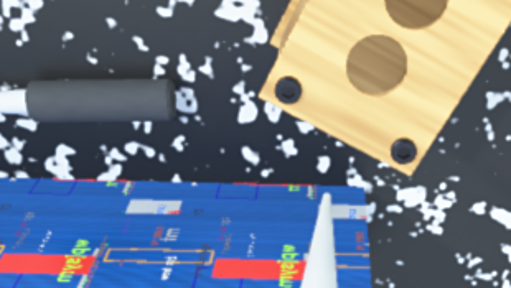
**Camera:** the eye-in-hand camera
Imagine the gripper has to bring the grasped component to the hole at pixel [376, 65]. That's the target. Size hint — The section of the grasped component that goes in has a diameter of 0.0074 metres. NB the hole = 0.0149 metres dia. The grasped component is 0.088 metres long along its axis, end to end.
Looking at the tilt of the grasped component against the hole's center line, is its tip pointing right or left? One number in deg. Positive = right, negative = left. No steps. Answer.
2
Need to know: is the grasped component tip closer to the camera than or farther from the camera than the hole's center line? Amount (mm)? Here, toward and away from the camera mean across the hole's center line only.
farther, 10.9 mm
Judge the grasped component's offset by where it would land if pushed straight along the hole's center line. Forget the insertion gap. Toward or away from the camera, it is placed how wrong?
Too far away from the camera
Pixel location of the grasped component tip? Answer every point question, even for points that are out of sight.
(326, 196)
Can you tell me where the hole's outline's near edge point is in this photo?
(375, 34)
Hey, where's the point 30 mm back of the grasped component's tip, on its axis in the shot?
(320, 273)
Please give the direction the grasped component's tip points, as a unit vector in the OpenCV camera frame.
[0.04, -0.56, 0.83]
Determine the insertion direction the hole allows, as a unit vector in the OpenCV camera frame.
[0.01, -0.56, 0.83]
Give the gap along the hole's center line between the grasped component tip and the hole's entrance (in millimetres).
47.2 mm
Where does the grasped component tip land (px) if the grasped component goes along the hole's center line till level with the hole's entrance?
(328, 113)
